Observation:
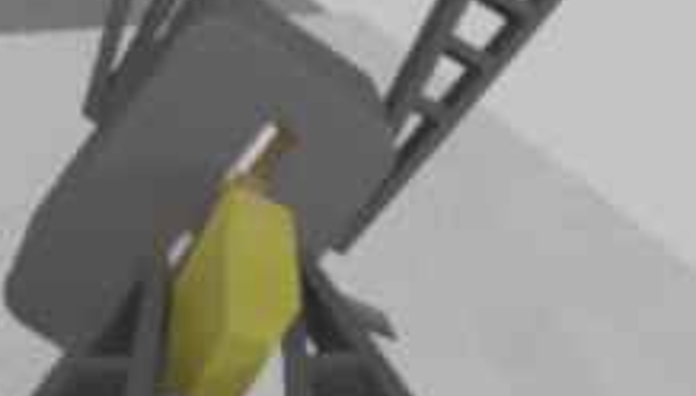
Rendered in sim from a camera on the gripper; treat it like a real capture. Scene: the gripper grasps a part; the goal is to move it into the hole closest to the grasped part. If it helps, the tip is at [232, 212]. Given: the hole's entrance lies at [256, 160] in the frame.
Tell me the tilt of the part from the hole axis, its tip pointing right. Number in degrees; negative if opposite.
0

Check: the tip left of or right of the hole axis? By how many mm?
3 mm left

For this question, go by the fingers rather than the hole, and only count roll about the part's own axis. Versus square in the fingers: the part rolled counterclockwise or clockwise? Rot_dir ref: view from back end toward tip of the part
clockwise

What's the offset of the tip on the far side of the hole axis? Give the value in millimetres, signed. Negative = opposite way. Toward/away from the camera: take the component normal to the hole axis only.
5

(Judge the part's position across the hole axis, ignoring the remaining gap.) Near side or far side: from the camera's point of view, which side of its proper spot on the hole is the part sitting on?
Far side

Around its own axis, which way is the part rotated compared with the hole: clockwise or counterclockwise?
counterclockwise

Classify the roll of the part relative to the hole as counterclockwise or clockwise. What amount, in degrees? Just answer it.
9 degrees counterclockwise
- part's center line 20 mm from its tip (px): [231, 281]
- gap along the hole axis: 7 mm
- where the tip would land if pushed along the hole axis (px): [233, 193]
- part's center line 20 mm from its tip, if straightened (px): [230, 280]
